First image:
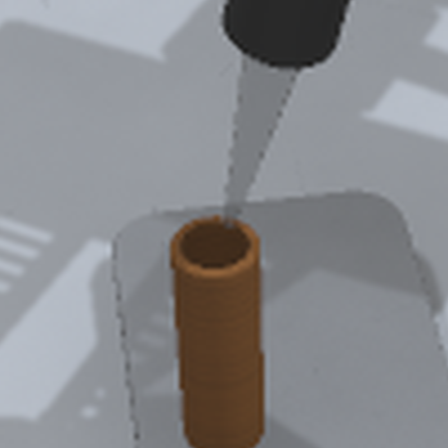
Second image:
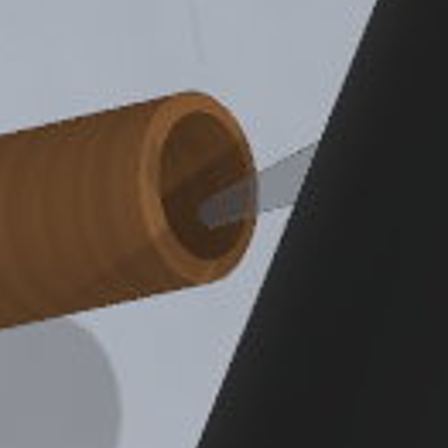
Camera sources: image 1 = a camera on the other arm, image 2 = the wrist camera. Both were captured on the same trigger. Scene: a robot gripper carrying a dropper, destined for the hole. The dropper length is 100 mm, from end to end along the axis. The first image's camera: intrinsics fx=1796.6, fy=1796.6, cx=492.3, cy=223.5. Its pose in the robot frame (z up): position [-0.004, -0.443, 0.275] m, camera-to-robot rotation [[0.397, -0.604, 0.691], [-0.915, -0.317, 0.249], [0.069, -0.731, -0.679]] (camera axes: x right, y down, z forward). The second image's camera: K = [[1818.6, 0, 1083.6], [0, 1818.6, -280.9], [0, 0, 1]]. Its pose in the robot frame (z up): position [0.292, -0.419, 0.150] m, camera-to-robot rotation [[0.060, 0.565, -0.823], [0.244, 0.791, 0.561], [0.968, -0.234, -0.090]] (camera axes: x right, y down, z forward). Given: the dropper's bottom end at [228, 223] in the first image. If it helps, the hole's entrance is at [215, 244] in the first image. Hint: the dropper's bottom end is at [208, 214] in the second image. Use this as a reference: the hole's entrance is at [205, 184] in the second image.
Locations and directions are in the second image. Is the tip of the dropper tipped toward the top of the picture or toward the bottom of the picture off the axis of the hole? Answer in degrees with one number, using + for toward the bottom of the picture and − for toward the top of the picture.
+8
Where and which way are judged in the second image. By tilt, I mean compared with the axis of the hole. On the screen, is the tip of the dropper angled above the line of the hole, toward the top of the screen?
No
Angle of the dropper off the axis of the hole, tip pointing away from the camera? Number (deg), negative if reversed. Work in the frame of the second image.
+10
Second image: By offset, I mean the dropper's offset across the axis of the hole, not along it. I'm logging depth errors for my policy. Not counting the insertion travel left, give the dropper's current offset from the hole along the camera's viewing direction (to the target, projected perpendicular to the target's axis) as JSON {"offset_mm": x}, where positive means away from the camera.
{"offset_mm": -3}
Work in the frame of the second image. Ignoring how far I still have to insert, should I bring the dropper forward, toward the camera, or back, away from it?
I should bring it back.
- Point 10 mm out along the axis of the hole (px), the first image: [213, 201]
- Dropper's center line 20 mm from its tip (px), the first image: [249, 142]
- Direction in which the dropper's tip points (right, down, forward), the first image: [-0.28, 0.67, 0.69]
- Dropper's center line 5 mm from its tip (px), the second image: [258, 194]
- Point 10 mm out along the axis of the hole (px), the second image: [320, 158]
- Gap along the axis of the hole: 2 mm
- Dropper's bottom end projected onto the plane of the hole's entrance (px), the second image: [185, 219]
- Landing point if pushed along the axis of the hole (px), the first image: [228, 231]
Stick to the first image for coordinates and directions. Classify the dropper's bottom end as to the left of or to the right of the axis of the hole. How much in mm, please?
2 mm right
